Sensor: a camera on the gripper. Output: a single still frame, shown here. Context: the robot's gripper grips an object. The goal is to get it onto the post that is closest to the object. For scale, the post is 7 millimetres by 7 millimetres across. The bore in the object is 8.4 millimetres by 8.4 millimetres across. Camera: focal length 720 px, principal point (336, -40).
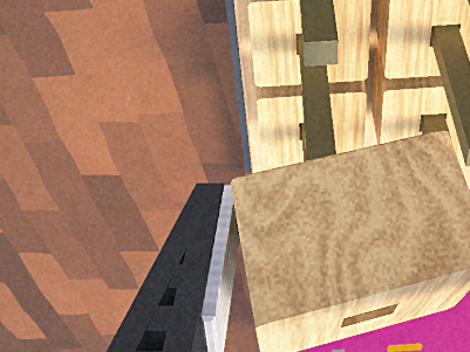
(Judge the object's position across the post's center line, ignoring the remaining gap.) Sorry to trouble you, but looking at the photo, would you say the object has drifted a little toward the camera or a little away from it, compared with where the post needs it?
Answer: toward
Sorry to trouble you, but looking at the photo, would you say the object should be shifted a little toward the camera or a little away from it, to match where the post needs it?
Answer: away
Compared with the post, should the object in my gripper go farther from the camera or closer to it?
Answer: It should go farther from the camera.
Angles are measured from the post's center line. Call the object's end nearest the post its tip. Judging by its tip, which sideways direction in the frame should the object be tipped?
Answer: Right
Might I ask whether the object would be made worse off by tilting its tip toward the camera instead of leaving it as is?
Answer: Yes
